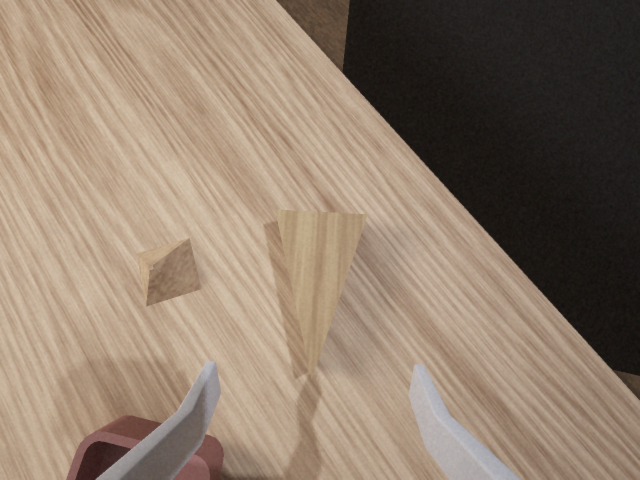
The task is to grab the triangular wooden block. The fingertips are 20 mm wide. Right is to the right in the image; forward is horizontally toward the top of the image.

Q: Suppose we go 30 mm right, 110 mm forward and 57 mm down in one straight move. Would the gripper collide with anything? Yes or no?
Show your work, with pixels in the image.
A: Path of the gripper's tip: (314, 379) to (357, 198)
Height above the table: 101 mm to 44 mm
Nothing is in the way.
Answer: No
